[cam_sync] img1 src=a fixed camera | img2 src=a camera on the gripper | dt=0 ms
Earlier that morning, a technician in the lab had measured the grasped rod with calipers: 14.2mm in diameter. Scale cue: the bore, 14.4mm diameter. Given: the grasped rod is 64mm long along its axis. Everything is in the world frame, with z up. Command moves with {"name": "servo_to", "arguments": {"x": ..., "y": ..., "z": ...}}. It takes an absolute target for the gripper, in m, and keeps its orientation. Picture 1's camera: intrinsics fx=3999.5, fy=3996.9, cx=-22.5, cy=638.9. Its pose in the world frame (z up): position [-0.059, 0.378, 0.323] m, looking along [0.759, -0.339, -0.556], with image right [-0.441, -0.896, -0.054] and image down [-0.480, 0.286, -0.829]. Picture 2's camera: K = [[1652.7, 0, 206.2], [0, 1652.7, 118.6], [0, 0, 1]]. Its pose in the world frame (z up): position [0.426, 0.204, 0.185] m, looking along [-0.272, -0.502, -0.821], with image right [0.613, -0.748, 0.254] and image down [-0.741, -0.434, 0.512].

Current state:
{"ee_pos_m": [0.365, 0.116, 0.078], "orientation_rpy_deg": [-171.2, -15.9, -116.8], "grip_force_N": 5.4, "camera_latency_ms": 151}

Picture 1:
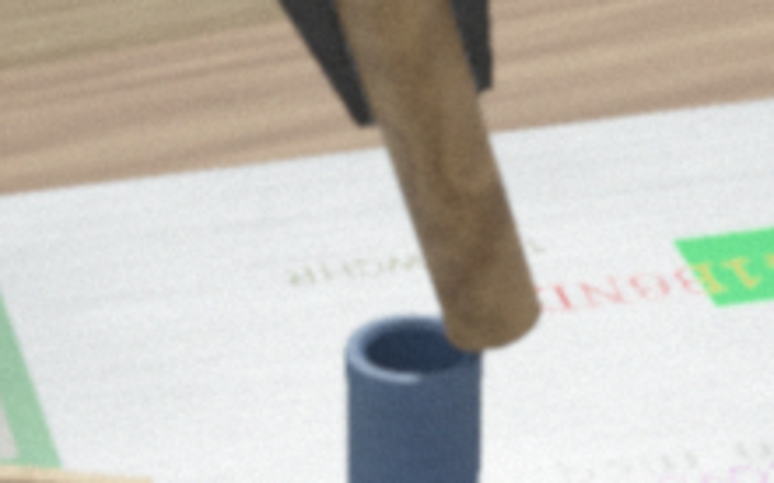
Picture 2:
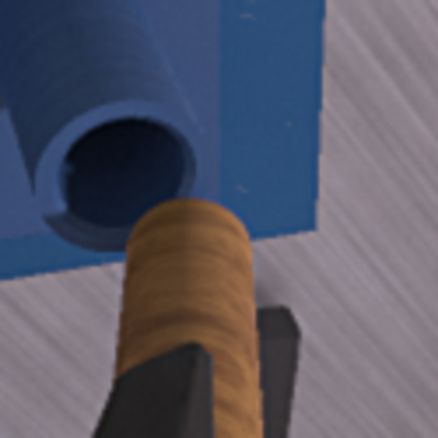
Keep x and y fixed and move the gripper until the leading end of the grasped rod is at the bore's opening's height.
{"name": "servo_to", "arguments": {"x": 0.365, "y": 0.116, "z": 0.076}}
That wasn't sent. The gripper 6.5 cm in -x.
{"name": "servo_to", "arguments": {"x": 0.300, "y": 0.116, "z": 0.078}}
